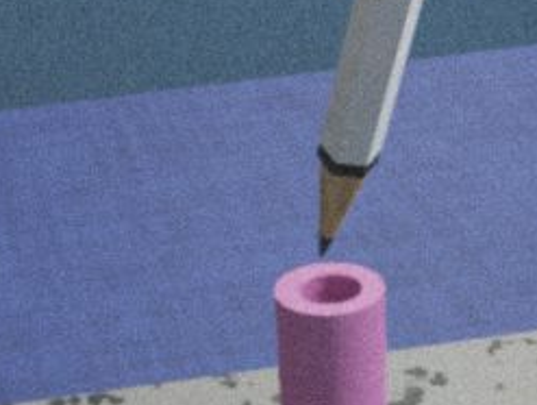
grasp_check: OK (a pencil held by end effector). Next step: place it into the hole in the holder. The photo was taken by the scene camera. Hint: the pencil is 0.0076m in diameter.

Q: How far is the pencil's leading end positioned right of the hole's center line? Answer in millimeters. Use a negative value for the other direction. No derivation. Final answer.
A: -0.9
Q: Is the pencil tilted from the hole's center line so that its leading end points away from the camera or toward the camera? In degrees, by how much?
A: Away, 19 deg
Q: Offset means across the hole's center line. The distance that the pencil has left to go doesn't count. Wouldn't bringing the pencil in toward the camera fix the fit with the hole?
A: No
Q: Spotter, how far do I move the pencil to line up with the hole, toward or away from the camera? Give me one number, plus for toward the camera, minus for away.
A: -5.8 mm
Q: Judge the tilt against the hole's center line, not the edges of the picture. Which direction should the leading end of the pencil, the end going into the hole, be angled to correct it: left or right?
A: right
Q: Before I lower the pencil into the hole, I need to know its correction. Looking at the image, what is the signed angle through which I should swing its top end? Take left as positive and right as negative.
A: 12°
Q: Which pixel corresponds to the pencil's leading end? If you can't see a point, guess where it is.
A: [321, 255]
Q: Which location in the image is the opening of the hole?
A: [329, 288]
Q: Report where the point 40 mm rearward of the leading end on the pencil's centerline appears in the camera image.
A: [383, 17]
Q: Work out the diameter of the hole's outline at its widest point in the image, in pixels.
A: 62 px
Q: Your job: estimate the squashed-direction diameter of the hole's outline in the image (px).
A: 29 px
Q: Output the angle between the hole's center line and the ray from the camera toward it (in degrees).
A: 62 deg
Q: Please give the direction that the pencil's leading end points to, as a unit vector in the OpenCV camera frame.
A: [-0.27, 0.70, 0.66]
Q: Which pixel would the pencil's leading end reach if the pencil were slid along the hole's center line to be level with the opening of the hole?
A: [323, 309]
